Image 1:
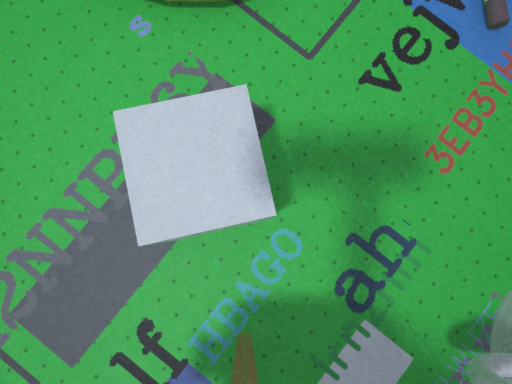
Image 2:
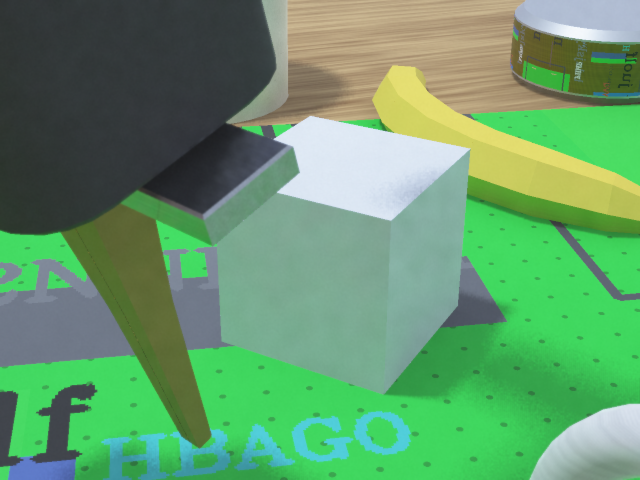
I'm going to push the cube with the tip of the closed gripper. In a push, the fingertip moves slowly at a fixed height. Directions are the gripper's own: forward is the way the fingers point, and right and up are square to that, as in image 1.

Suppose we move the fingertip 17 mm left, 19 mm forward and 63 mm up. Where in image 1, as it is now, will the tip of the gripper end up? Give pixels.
[211, 199]

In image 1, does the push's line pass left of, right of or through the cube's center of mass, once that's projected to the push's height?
Through it

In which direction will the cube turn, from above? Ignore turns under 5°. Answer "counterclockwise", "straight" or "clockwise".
straight

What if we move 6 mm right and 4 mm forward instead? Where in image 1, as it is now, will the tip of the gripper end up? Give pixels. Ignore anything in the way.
[257, 331]
